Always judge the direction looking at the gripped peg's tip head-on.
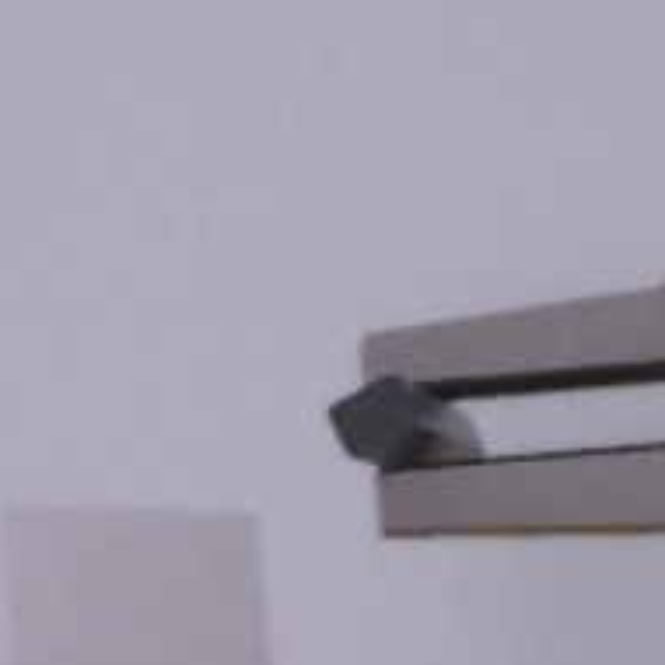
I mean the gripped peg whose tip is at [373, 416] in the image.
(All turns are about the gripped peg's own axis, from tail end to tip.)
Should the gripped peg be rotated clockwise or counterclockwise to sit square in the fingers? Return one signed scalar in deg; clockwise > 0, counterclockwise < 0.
20
